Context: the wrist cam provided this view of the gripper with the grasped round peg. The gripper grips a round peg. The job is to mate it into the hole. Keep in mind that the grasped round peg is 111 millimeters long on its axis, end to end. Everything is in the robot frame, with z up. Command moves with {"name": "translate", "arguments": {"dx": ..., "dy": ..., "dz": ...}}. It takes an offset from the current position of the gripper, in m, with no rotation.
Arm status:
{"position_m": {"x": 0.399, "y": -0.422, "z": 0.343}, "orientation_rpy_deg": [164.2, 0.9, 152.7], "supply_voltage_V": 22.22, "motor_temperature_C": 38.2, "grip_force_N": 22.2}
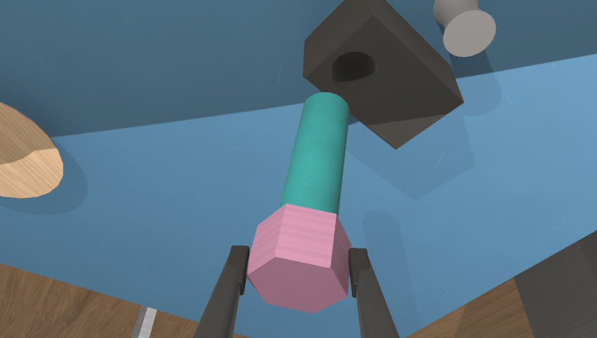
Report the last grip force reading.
22.2 N
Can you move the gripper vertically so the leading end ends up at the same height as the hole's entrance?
{"name": "translate", "arguments": {"dx": 0.000, "dy": 0.000, "dz": -0.036}}
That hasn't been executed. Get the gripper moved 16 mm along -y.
{"name": "translate", "arguments": {"dx": 0.000, "dy": -0.016, "dz": 0.000}}
